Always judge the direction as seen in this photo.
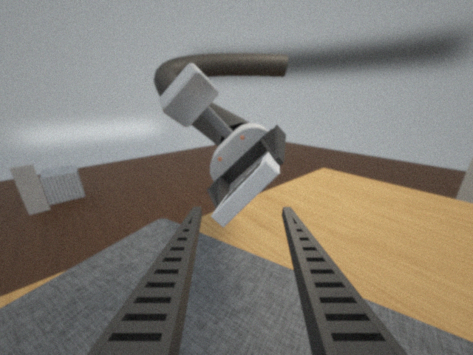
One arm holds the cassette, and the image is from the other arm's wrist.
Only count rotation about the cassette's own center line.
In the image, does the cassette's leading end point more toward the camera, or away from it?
toward
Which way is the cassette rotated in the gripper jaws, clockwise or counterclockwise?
counterclockwise
